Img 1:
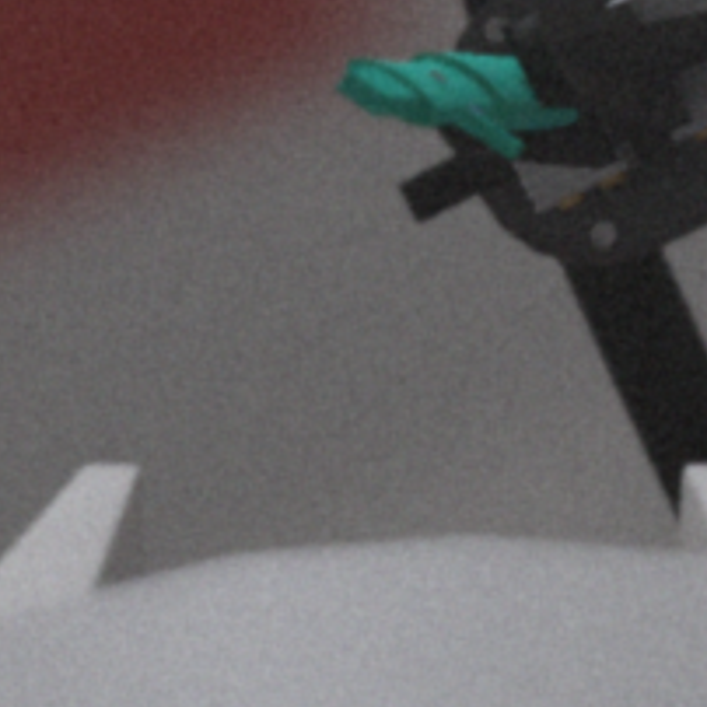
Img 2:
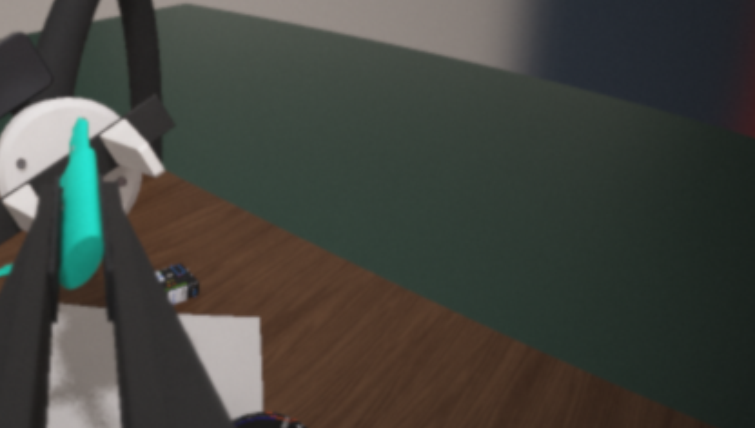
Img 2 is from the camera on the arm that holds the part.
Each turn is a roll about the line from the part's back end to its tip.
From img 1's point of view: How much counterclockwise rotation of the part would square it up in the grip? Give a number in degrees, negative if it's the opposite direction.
-28.6

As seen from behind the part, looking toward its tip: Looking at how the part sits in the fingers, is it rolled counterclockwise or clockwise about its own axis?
clockwise

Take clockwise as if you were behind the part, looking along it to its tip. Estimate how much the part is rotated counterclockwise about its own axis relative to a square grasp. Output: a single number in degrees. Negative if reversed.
-28.6
